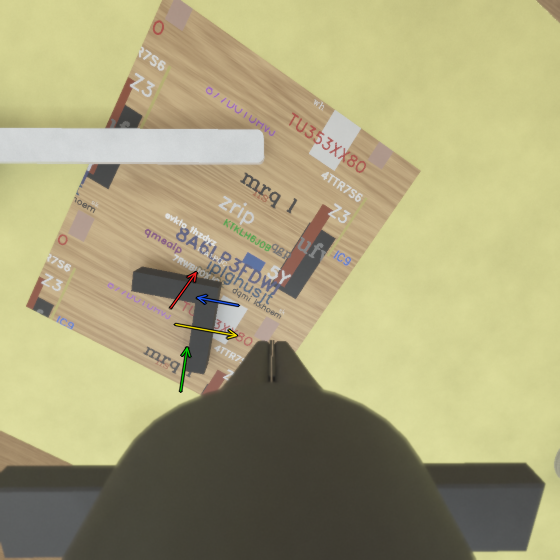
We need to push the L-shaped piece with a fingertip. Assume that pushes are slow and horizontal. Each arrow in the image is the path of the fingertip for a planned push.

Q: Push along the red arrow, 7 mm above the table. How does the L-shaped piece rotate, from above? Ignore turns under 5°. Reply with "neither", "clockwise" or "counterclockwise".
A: clockwise
